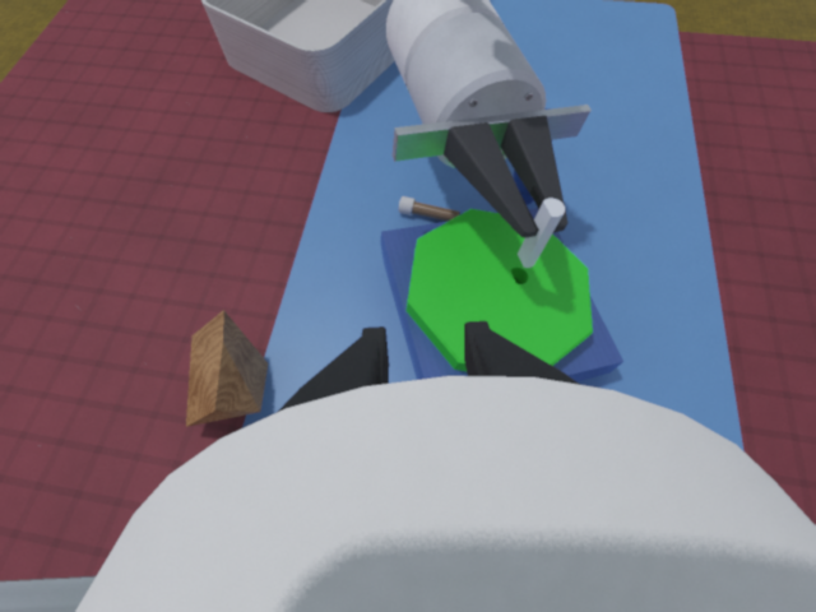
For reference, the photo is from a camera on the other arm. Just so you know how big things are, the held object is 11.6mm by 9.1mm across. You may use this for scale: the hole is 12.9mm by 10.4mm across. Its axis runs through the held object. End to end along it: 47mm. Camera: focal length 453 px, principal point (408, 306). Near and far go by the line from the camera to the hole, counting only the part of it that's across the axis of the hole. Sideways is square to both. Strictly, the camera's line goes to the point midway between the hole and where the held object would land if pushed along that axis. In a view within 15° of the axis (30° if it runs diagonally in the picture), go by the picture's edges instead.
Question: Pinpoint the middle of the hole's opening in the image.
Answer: (518, 275)

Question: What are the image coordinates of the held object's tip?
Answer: (525, 259)

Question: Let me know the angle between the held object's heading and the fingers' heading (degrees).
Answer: 90.6

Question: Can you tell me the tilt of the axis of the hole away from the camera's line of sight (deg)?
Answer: 37.3

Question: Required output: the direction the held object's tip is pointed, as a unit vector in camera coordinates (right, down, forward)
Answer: [-0.06, 0.46, 0.89]

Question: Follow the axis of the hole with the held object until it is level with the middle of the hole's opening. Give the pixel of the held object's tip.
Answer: (511, 283)

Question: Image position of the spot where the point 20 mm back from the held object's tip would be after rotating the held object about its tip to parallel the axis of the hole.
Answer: (537, 238)

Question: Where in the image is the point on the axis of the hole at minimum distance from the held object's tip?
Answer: (533, 251)

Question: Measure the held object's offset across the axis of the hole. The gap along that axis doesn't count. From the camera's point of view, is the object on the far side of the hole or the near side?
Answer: The near side

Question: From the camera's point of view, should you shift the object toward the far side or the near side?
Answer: The far side

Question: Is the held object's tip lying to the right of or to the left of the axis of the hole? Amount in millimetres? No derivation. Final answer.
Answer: 1.4 mm left

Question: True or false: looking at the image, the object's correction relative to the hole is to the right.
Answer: True

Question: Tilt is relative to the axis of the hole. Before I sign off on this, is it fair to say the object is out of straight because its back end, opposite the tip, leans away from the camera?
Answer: No

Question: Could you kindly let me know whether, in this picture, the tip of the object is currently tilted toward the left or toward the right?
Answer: The tip is tilted toward the right.
